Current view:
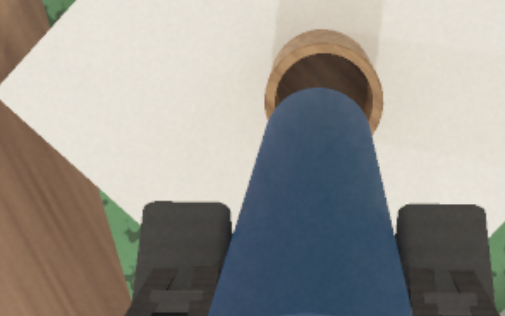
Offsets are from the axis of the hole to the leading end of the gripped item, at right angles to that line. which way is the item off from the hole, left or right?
left

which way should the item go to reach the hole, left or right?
right

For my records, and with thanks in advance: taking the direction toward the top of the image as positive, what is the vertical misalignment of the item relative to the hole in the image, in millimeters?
-2 mm

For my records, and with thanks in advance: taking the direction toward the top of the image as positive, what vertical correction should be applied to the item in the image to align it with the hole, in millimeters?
+2 mm

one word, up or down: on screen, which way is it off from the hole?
down
